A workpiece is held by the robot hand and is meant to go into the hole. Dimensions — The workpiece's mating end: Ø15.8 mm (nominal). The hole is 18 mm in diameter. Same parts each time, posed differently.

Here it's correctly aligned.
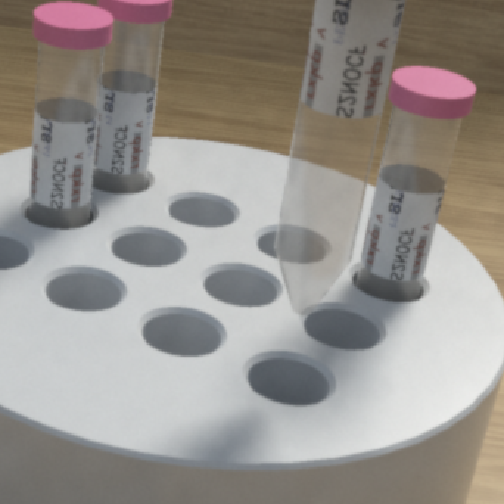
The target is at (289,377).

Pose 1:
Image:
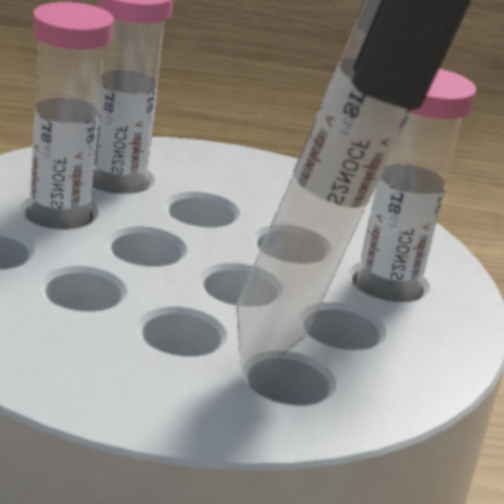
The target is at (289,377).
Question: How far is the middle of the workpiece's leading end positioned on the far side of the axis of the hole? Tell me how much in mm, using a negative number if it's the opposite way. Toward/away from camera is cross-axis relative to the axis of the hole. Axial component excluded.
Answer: -2.9
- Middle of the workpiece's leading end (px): (248,371)

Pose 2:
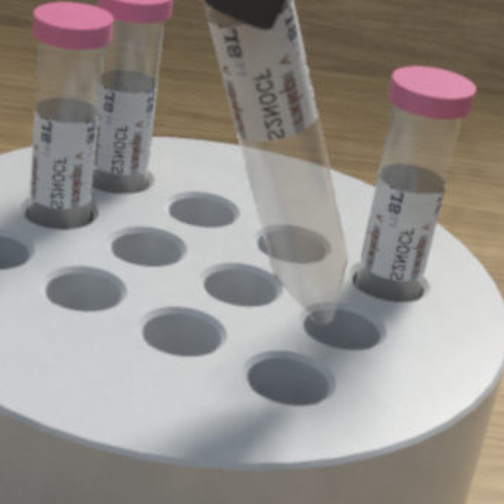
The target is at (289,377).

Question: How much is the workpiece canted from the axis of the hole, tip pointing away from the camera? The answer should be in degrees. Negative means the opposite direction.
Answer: 6

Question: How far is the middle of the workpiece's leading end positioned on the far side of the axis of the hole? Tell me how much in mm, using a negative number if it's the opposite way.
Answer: 1.8
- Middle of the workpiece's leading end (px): (323,318)

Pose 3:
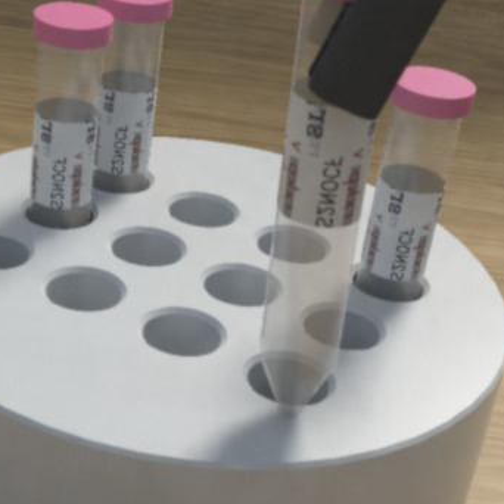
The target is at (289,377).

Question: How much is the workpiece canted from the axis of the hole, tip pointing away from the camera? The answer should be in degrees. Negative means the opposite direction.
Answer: 0

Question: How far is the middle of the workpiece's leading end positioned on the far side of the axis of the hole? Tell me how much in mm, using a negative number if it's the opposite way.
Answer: -12.7
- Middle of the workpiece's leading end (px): (289,411)

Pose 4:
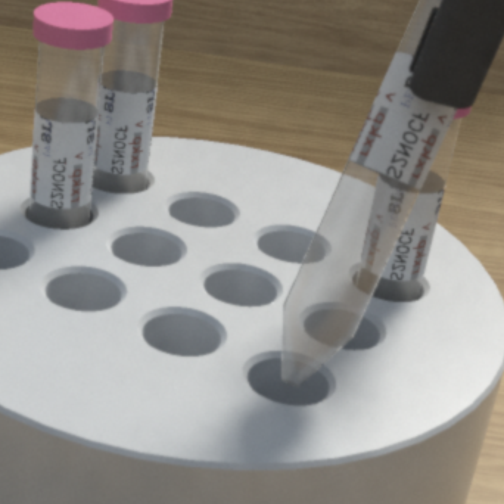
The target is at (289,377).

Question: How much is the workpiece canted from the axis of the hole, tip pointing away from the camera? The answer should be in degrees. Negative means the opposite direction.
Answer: -25

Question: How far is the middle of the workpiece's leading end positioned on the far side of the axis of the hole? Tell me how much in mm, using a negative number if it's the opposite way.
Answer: -7.9
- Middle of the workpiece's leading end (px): (289,382)

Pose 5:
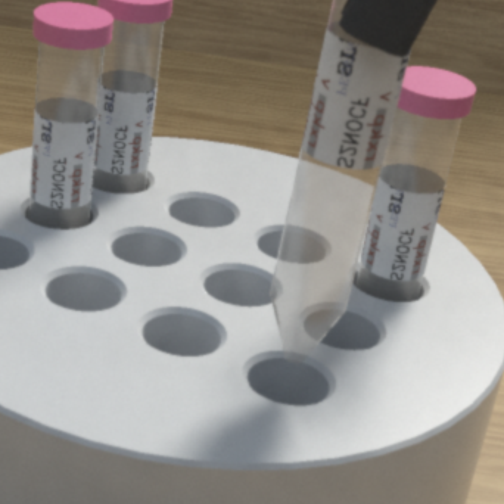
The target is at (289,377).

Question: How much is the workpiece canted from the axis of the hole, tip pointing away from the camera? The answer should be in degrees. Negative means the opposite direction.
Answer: -3

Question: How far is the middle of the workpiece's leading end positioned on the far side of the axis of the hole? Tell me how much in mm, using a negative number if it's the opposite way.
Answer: -4.1
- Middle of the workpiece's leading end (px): (294,358)

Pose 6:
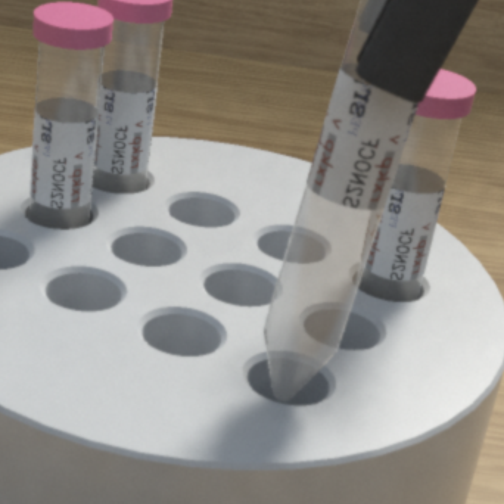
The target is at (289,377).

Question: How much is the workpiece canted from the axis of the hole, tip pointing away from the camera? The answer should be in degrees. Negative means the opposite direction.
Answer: -6

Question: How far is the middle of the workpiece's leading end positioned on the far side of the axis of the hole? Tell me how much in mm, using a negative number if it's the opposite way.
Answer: -7.9
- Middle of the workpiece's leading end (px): (282,395)

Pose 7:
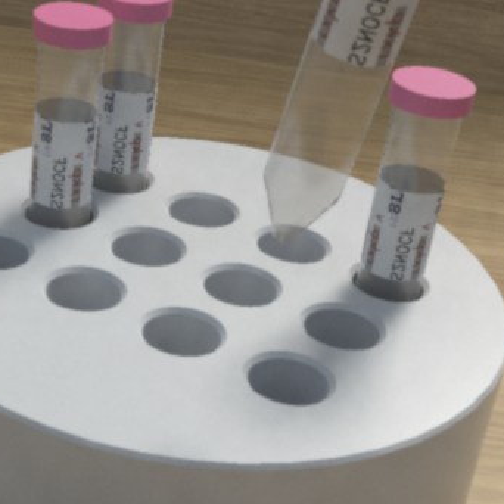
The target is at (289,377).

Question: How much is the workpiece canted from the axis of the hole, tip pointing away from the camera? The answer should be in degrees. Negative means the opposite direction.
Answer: 11
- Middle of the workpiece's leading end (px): (282,236)
